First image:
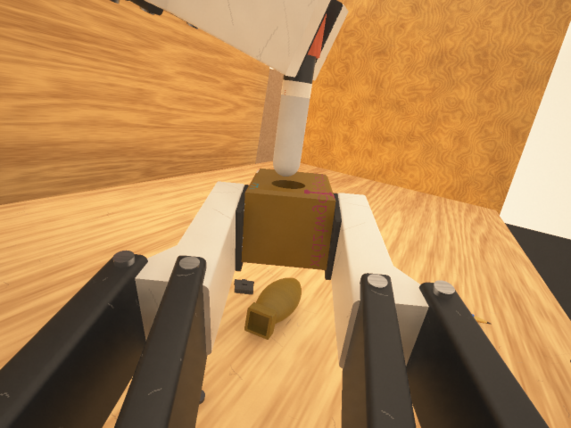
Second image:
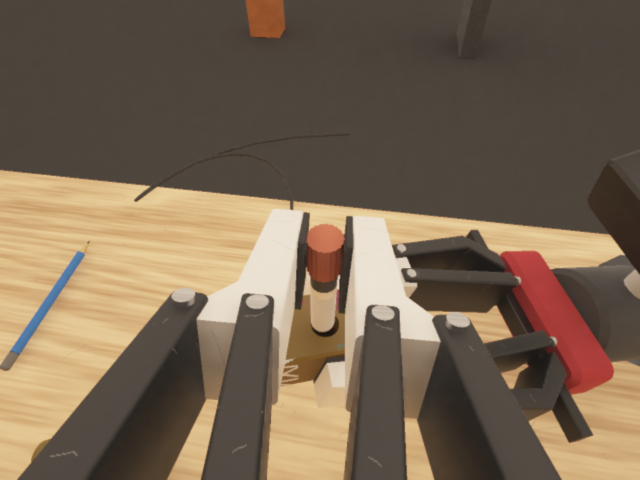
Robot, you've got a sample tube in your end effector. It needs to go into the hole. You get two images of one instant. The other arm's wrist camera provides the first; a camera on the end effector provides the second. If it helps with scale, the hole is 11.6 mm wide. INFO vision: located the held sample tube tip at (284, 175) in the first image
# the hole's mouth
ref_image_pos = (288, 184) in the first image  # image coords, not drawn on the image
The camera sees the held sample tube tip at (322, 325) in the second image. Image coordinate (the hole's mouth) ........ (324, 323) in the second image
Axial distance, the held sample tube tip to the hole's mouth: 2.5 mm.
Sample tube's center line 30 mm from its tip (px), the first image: (297, 83)
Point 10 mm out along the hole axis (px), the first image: (291, 155)
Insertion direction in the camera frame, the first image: [-0.09, 0.94, 0.32]
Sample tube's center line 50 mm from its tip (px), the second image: (325, 244)
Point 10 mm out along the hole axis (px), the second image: (325, 312)
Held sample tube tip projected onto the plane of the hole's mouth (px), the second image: (322, 328)
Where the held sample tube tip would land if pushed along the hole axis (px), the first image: (284, 182)
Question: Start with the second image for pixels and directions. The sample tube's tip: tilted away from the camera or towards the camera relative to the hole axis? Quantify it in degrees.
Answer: Towards, 3°
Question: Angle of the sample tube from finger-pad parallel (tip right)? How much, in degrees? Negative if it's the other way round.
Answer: 2
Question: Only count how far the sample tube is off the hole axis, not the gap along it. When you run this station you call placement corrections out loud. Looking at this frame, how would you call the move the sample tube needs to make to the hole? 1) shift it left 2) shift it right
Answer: 2
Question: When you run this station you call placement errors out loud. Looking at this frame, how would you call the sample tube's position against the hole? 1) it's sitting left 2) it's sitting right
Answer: 1
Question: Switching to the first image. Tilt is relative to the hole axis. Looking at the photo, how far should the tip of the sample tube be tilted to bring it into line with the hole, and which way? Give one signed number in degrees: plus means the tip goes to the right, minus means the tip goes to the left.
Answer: 3°
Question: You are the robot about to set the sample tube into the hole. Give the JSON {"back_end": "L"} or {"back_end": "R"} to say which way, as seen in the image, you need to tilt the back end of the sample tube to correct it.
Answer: {"back_end": "L"}
